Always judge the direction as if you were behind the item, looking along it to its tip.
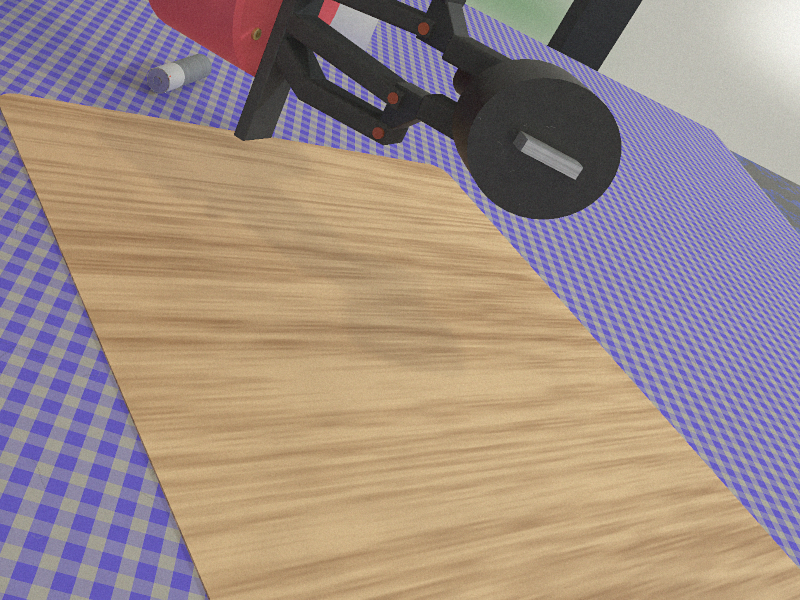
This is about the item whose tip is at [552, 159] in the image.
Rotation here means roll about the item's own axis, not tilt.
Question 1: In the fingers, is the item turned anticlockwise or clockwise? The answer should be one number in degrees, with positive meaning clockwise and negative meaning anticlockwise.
-6
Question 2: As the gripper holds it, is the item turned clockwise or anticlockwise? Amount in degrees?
Anticlockwise, 6°
